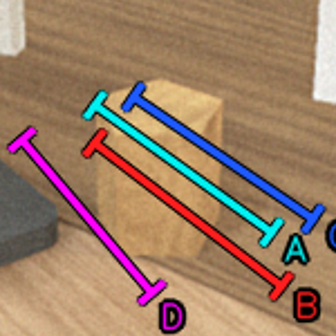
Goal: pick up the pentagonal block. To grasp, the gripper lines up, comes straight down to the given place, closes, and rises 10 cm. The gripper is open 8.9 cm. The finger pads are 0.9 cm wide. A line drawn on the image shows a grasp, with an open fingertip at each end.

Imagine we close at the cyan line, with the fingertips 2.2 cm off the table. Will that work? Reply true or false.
true
